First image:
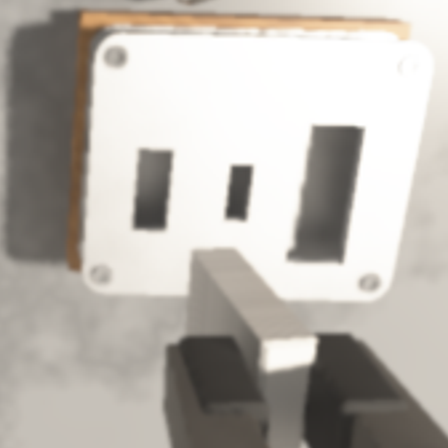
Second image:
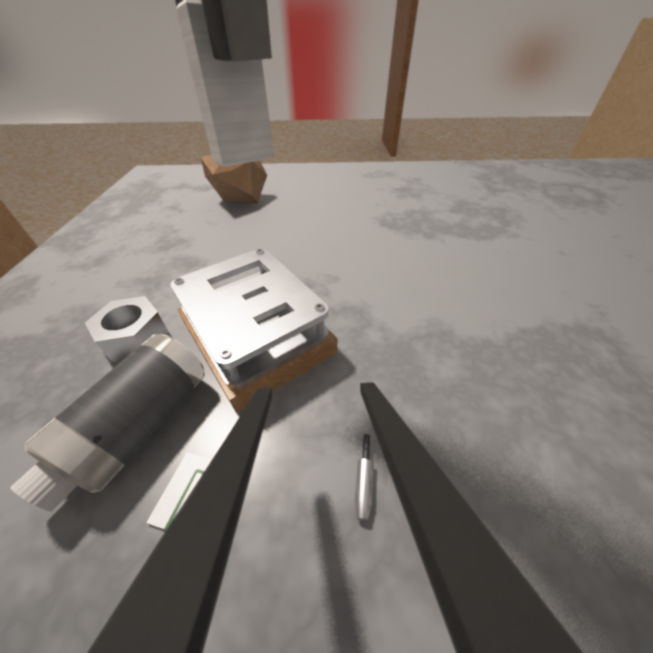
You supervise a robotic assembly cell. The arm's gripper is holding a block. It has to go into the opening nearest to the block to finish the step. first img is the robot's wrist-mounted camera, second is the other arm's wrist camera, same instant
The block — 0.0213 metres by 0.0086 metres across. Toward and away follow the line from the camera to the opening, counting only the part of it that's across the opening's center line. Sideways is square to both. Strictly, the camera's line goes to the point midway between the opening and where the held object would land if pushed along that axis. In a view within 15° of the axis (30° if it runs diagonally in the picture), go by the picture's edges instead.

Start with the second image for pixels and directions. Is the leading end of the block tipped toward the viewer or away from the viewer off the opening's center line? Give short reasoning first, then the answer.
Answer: If it were straight, the block would be seen about 73° from end-on
It's seen about 82° from end-on
Its back end leans 82 - 73 = 9° away from the viewer, so its leading end points toward the viewer
Final answer: Toward
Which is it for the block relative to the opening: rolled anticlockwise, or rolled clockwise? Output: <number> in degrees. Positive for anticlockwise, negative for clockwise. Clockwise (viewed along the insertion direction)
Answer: +3
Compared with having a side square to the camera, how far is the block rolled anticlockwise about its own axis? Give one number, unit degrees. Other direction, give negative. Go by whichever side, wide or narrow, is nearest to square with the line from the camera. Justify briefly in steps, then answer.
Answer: Across its leading end, its midline runs from [220, 165] to [267, 157]
Square to the camera, that would run from [218, 163] to [270, 159]
So it's rolled about 25° anticlockwise
Final answer: +25
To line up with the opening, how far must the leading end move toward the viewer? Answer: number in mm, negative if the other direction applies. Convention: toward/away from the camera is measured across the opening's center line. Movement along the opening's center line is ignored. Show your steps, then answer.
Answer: The second image: leading end at [244, 161], opening at [273, 314]
The first image: leading end at [207, 297], opening at [152, 190]
Let g be the gap along the axis, d the offset away from the second image's camera, and s the offset to the right in the second image
s ≈ -0.1 mm
In the second image it looks 59.2 mm out along the axis: 0.73 g + 0.68 d = 59.2
In the first image it looks 0.8 mm across the axis (right is positive): 0.62 d - 0.78 s = 0.8
Solving: g = 80.0 mm, d = 1.2 mm
Final answer: +1.2
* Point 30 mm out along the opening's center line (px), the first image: [167, 222]
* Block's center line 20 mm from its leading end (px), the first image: [240, 343]
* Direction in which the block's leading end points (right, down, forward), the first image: [-0.12, -0.46, 0.88]
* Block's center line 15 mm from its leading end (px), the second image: [235, 113]
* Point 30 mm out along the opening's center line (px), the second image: [265, 270]
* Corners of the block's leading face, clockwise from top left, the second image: [216, 164], [262, 156], [271, 158], [224, 166]
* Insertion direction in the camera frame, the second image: [0.01, 0.69, 0.72]
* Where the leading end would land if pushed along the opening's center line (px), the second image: [273, 312]
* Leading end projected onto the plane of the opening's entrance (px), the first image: [156, 192]
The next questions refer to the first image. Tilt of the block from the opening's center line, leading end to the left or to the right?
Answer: Left
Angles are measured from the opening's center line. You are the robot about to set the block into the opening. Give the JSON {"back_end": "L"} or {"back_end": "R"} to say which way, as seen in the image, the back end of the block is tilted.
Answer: {"back_end": "R"}
